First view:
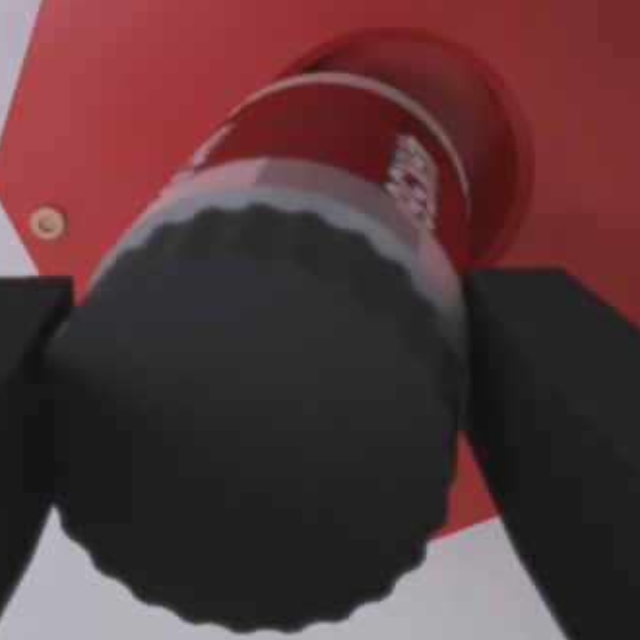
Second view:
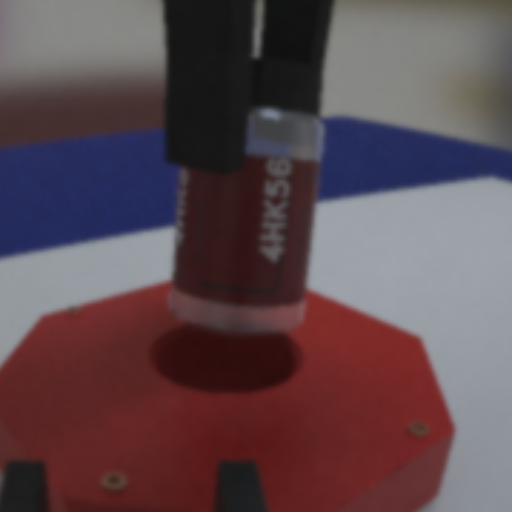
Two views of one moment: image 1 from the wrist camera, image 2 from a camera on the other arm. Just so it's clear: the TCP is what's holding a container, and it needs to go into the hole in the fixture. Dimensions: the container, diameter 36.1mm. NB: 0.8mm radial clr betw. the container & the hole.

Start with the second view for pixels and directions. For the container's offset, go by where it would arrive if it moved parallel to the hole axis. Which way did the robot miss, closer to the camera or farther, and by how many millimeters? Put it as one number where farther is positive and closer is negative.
+8 mm

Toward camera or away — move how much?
8 mm toward the camera.

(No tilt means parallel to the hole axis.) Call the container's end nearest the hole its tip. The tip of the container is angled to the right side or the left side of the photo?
It is angled to the left side.

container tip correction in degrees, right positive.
4.2

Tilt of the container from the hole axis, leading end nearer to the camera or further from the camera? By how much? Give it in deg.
Nearer, 9.0°

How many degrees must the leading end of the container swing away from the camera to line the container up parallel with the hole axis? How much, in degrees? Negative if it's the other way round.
+9.0
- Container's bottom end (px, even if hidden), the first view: (331, 205)
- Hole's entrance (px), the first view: (385, 179)
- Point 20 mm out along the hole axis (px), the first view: (402, 223)
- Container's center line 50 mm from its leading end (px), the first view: (271, 362)
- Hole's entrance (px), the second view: (226, 353)
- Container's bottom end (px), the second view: (235, 318)
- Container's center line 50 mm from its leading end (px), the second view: (252, 132)
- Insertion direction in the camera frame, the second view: [0.04, 0.91, 0.41]
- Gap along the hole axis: 7 mm
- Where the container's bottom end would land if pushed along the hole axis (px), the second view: (234, 340)
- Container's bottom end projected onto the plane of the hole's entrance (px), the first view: (328, 191)
